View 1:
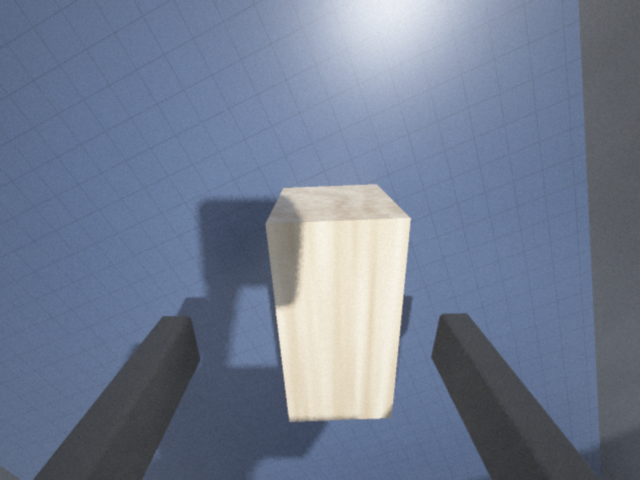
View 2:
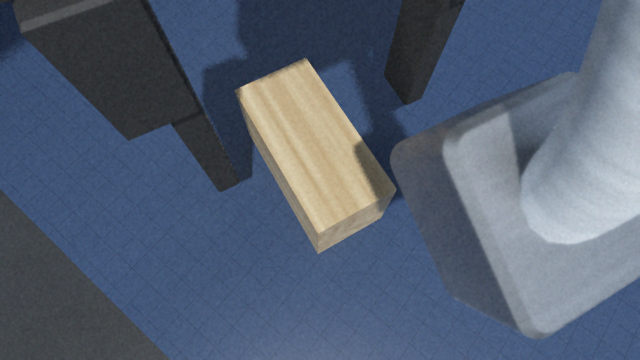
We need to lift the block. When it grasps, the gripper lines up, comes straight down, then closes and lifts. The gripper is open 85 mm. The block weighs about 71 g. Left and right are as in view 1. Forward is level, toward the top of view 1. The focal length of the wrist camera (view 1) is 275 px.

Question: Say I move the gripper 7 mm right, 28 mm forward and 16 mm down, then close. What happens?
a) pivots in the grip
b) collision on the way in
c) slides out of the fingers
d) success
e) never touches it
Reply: d

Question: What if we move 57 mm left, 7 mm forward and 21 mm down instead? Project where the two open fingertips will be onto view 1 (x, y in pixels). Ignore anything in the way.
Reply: (77, 290) and (282, 288)

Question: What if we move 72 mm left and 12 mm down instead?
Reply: (25, 318) and (242, 316)
